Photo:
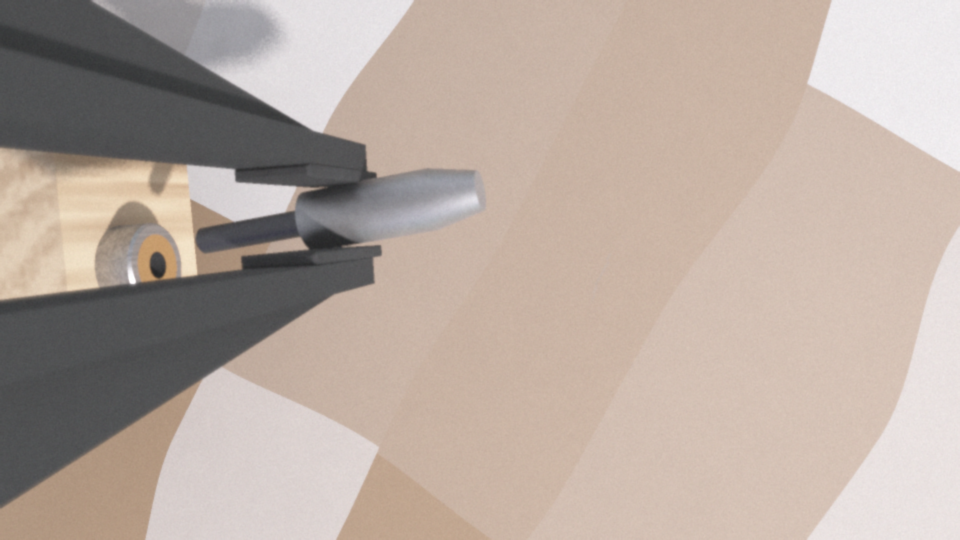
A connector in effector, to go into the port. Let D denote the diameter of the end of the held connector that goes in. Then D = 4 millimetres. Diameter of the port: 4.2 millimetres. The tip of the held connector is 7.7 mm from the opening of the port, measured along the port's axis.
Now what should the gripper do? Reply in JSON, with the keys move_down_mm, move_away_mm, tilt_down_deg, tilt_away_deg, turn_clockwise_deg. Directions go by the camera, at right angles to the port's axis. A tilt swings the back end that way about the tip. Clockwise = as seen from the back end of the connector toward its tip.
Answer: {"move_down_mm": 3.1, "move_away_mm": 0.1, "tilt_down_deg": 5, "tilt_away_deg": 0, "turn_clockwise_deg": 0}
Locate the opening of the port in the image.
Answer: [157, 265]
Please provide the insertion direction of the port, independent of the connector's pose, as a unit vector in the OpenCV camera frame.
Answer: [-0.97, 0.06, 0.23]
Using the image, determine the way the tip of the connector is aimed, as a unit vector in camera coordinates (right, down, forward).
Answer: [-0.96, 0.15, 0.23]
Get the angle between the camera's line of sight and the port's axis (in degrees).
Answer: 55
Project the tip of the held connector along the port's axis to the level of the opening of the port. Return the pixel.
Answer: [155, 245]
